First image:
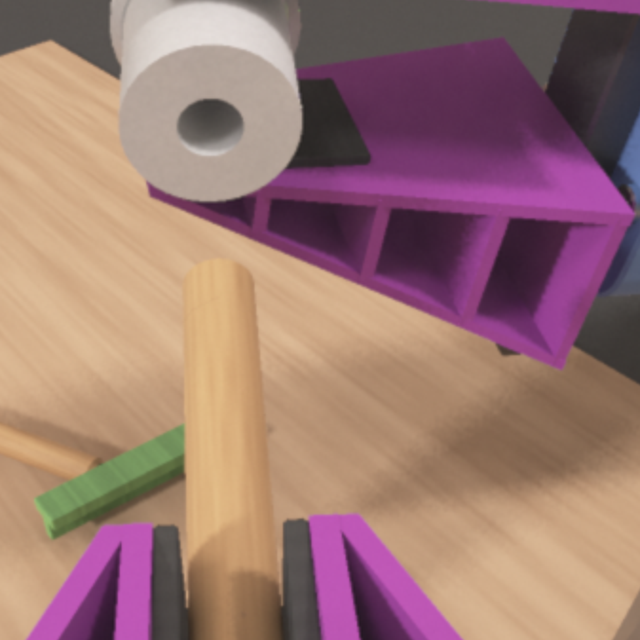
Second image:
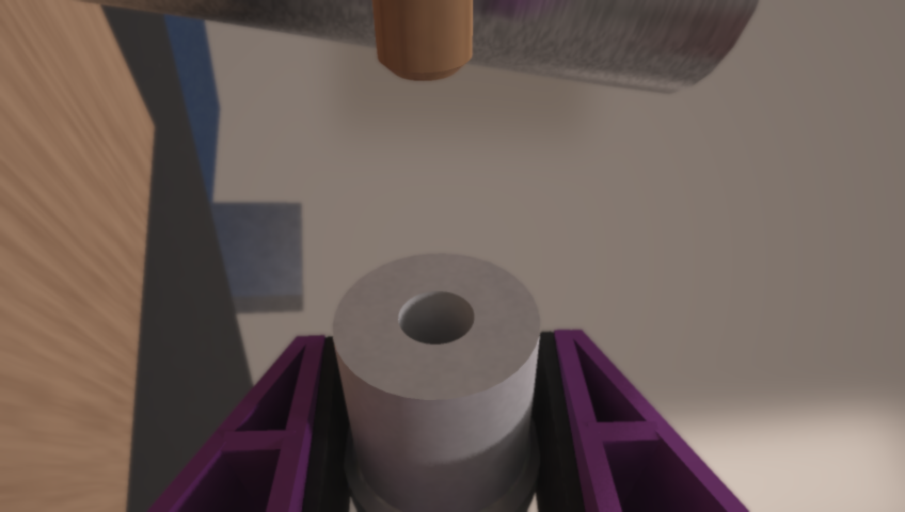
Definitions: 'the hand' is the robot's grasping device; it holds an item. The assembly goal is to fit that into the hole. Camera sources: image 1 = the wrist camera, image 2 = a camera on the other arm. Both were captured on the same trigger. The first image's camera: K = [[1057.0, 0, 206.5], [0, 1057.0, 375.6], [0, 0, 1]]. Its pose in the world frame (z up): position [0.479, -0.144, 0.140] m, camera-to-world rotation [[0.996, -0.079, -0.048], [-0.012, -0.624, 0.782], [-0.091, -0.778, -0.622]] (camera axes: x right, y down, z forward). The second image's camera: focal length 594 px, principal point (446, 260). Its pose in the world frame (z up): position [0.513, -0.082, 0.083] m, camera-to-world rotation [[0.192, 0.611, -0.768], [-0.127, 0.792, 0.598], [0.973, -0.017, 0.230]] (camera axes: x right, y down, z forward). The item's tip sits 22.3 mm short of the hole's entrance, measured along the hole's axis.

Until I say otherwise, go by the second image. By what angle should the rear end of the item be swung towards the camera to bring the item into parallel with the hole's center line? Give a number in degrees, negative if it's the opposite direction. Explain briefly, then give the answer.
If it were straight, the item would be seen about 69° from end-on
It's seen about 69° from end-on
Its rear end leans 69 - 69 = 0°
Final answer: 0
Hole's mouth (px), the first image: (210, 127)
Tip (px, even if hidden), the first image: (218, 278)
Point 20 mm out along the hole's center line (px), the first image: (216, 260)
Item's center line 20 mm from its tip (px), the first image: (227, 464)
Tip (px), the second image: (425, 68)
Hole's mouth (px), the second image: (436, 316)
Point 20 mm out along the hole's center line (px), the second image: (427, 102)
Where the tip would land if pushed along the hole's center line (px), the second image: (436, 316)
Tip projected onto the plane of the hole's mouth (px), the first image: (210, 128)
